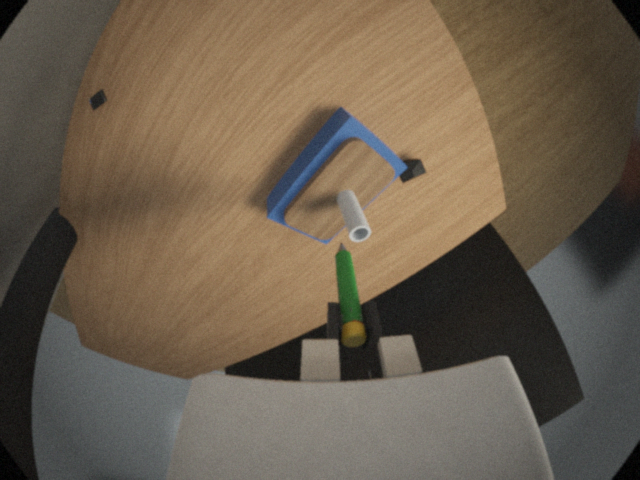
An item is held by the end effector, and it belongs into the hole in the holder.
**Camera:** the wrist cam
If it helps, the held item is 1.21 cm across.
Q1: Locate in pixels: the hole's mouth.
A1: [360, 234]

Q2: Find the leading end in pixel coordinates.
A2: [341, 242]

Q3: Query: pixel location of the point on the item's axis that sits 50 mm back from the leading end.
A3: [347, 287]

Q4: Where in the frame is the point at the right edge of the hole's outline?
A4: [368, 231]

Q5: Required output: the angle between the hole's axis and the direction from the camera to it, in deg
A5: 49 degrees

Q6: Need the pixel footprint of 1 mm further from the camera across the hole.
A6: 0.8

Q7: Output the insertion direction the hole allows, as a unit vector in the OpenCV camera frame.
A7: [-0.16, -0.72, 0.68]

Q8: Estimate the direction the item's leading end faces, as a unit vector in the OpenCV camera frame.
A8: [0.00, -0.53, 0.85]

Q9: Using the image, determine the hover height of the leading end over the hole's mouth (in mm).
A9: 4.3 mm

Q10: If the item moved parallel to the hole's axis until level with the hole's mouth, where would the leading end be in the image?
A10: [340, 238]

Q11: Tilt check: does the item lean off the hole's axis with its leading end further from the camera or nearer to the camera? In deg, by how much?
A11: further, 17 degrees

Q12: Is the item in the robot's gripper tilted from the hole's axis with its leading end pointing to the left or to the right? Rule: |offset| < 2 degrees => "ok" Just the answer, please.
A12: right

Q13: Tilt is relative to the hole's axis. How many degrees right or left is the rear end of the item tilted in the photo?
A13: 4° left.

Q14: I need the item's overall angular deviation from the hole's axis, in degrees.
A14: 17 degrees
